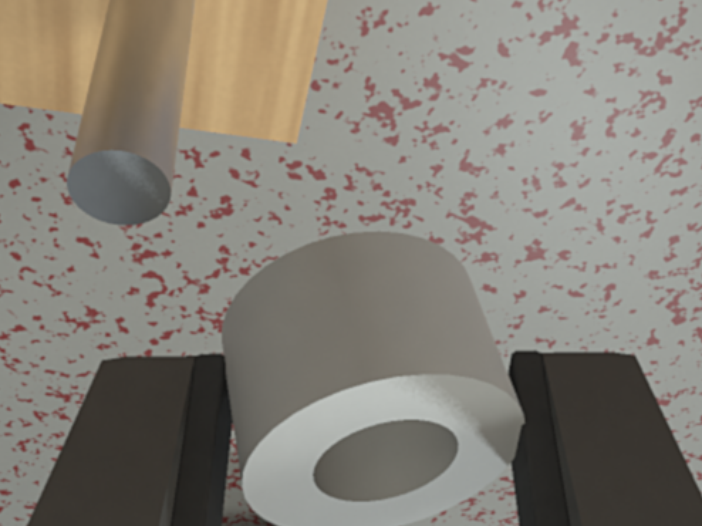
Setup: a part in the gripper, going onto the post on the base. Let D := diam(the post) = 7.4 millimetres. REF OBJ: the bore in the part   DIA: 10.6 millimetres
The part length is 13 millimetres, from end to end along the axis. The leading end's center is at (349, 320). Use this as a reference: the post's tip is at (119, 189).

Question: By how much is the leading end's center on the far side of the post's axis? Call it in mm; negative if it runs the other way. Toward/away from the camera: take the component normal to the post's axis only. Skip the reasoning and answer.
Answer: 9.5
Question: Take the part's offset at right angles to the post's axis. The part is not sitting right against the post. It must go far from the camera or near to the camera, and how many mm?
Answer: Near to the camera, by 9.5 mm.
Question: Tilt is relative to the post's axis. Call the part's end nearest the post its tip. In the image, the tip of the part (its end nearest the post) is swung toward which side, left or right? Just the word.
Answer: left
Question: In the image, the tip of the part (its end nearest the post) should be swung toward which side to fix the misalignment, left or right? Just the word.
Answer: right
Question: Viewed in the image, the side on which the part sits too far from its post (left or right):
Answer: Right
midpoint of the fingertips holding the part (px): (368, 374)
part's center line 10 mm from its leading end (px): (376, 424)
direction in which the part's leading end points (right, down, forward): [-0.21, -0.72, 0.66]
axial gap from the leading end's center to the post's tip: 3.5 mm
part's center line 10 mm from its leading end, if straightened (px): (355, 426)
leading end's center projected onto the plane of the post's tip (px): (347, 287)
